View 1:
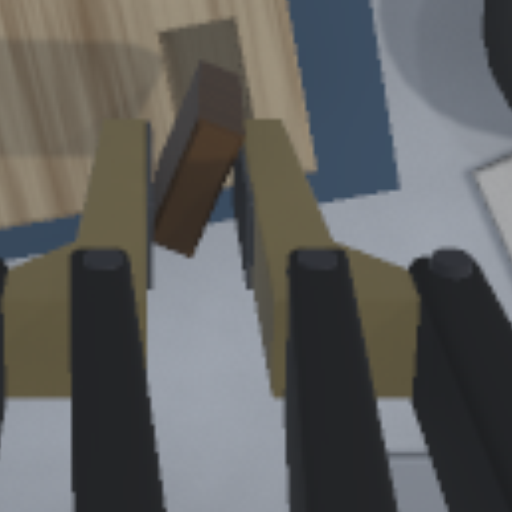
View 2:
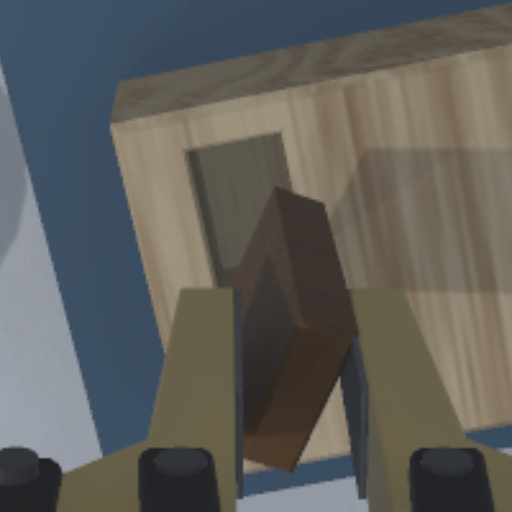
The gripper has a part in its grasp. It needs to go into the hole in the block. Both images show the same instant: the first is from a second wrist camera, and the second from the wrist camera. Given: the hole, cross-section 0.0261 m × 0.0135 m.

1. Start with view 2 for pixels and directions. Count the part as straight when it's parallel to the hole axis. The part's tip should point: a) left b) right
b

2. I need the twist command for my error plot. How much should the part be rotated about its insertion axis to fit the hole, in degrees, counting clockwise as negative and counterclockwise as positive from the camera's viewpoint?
33°

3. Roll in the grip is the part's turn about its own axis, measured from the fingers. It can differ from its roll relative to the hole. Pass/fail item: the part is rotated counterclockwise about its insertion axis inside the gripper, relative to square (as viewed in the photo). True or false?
False

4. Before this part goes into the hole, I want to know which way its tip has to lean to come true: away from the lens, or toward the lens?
Away from the lens

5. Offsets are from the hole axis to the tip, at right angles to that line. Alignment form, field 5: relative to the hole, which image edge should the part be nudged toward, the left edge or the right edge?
Left edge
